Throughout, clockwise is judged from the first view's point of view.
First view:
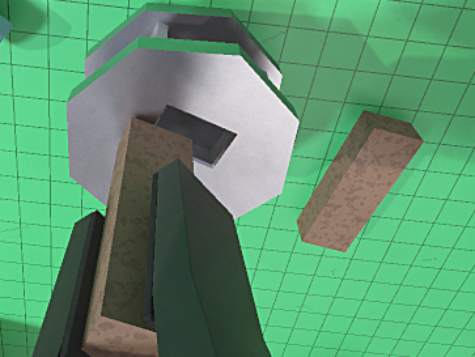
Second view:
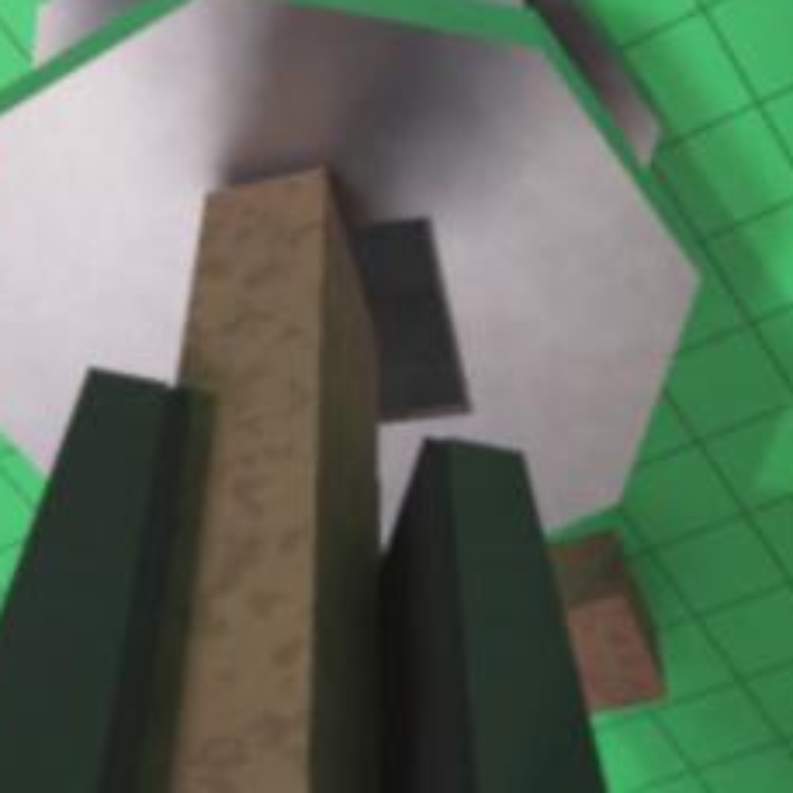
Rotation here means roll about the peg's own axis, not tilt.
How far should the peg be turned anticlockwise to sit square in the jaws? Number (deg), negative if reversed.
-28
